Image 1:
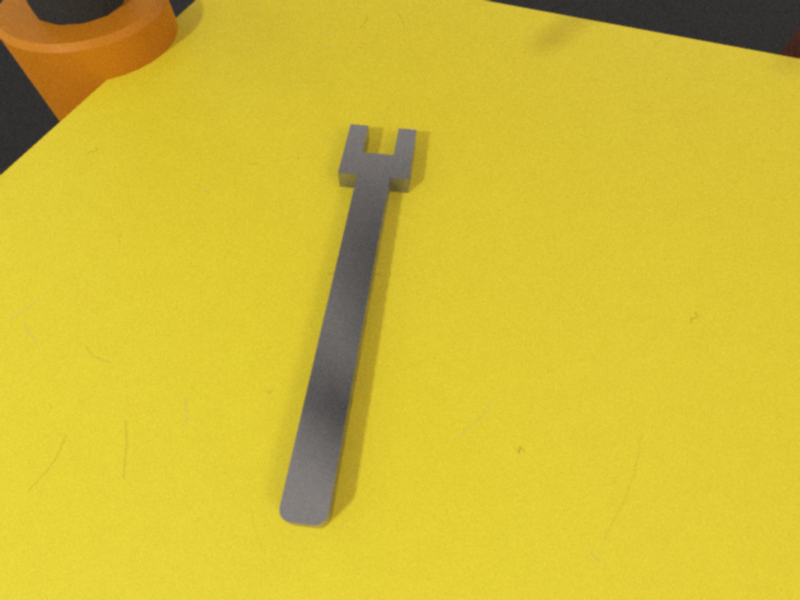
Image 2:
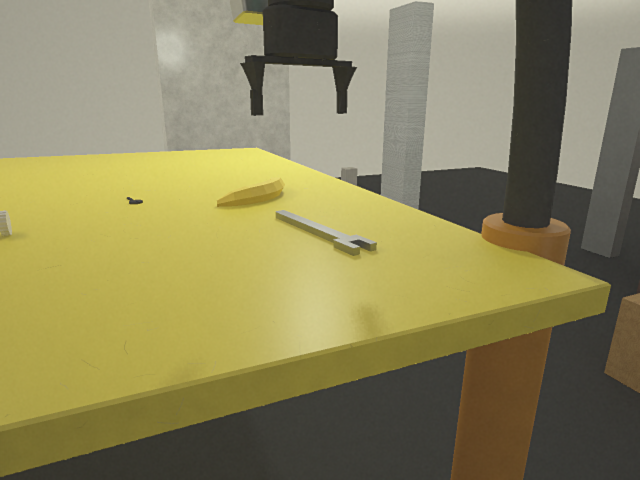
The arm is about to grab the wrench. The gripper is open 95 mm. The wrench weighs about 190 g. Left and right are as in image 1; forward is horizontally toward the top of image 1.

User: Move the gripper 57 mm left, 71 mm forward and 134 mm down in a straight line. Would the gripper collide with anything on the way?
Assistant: Yes
